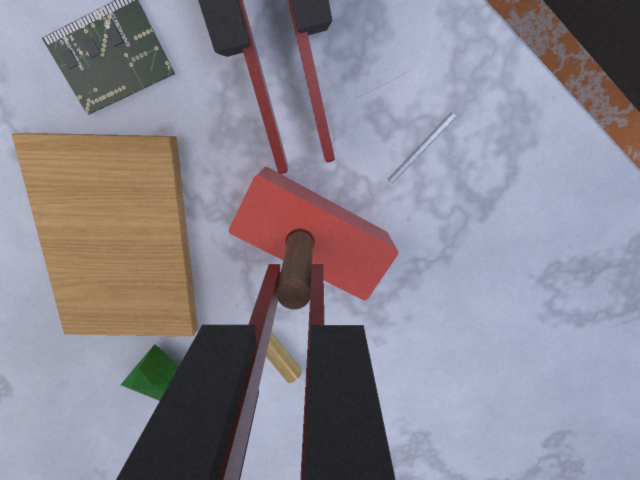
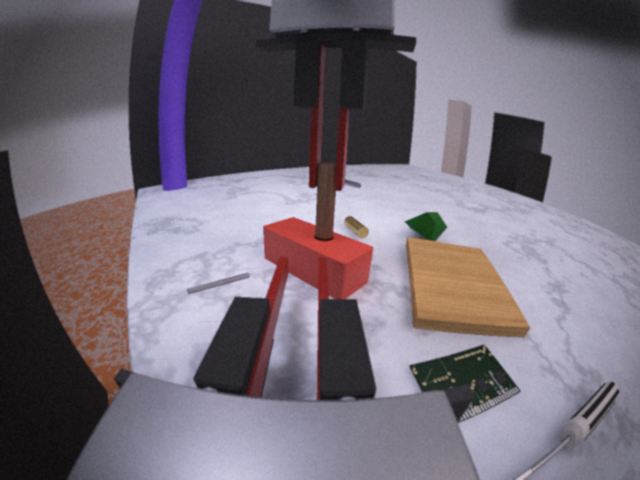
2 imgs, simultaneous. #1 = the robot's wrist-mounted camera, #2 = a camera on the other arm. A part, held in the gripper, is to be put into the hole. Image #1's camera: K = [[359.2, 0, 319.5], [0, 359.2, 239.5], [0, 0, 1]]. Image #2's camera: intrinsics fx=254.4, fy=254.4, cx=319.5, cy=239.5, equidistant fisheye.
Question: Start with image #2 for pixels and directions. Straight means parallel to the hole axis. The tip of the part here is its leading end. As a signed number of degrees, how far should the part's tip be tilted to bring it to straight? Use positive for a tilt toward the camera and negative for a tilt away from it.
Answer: -1.7°
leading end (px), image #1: (300, 243)
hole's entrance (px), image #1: (300, 242)
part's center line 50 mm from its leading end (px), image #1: (294, 288)
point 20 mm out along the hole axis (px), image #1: (298, 256)
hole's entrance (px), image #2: (323, 237)
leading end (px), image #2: (324, 234)
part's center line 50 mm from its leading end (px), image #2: (327, 170)
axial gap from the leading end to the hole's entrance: 2 mm
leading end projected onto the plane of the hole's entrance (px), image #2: (323, 237)
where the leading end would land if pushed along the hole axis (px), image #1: (300, 242)
